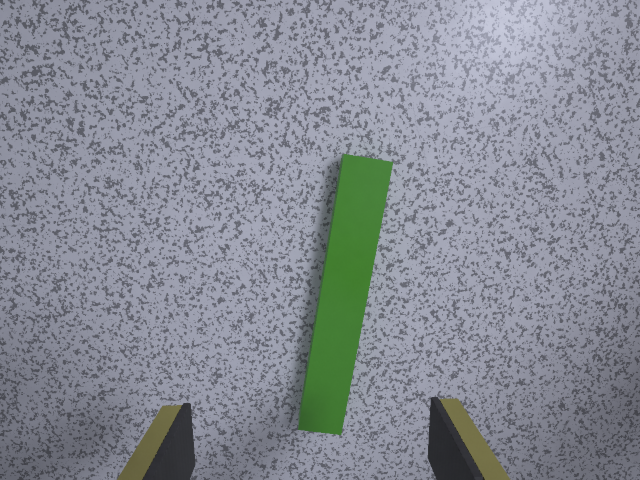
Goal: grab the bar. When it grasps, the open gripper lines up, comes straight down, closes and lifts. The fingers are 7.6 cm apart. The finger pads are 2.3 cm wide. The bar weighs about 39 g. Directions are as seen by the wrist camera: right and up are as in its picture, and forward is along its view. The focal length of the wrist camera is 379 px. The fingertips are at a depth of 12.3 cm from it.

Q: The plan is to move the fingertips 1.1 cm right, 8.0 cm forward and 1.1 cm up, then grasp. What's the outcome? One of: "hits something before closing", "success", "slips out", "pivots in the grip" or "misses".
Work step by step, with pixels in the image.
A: Open fingertips: (264, 336) and (405, 333)
Their height above the table: 0.4 cm
Way in: clear.
The fingers overlap it by 0.9 cm from their tips.
Width at the pads: 2.6 cm
Once gripped, the pads press on it head-on.
Weight: about 39 g
Center of mass: (341, 300), 2.0 cm horizontally from the middle of where it's gripped
The pads can hold that.
Answer: success

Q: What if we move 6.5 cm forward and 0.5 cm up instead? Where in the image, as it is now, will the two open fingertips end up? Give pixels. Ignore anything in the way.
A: (237, 355) and (391, 352)

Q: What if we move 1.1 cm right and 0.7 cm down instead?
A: (228, 455) and (463, 449)
